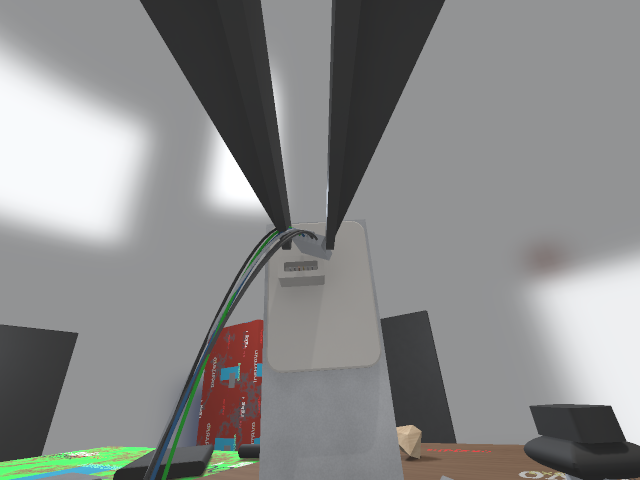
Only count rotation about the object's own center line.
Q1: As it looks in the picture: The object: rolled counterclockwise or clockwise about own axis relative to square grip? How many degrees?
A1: clockwise, 24.3 degrees
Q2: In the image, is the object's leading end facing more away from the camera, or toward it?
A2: away
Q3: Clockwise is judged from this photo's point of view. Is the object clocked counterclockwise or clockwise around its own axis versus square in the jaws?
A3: clockwise
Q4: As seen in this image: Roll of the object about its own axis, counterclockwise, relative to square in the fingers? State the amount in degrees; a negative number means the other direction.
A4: -24.3
